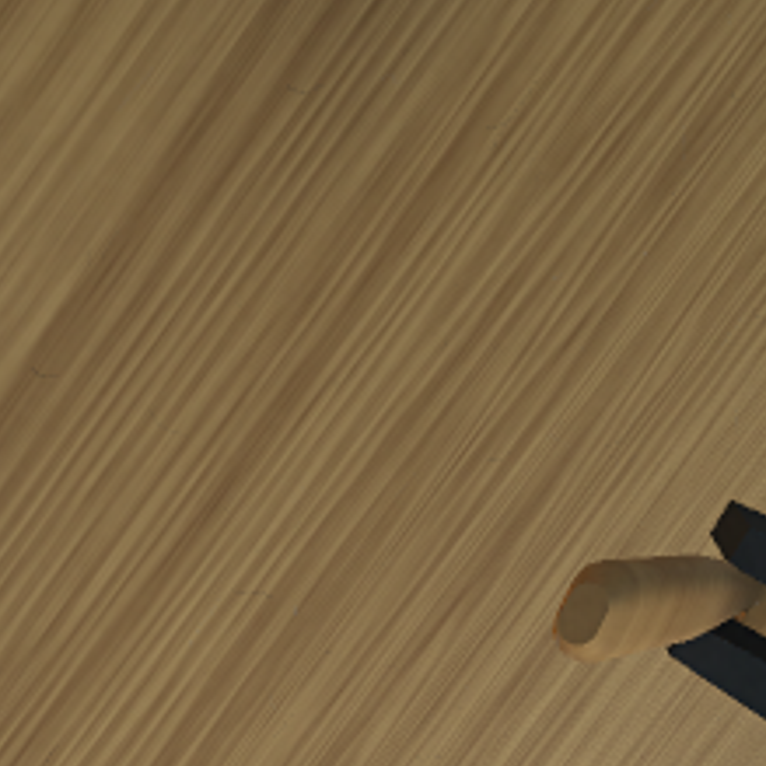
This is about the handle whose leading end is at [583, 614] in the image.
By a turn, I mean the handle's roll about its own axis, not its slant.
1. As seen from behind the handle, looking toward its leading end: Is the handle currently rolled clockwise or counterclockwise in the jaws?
clockwise
